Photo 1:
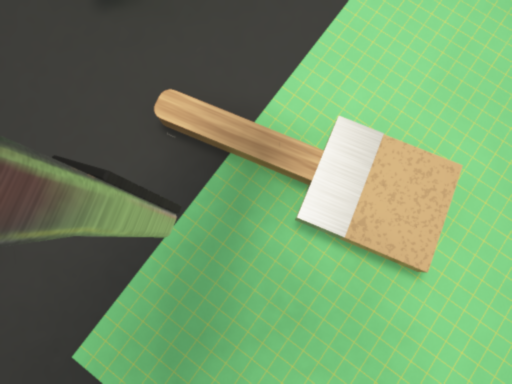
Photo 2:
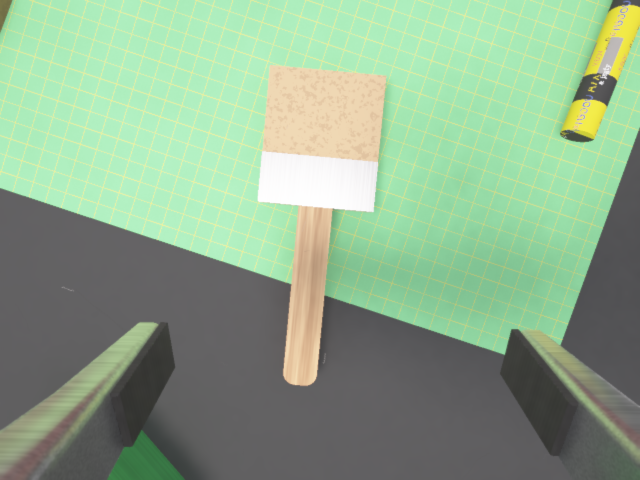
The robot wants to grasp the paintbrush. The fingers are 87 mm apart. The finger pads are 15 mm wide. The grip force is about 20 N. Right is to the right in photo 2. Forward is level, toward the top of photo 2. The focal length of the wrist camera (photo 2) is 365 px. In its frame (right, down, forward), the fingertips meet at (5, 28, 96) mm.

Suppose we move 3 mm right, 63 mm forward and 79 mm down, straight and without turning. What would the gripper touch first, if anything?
Nothing

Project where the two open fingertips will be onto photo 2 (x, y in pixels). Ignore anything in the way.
(244, 158) and (429, 161)

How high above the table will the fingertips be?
32 mm
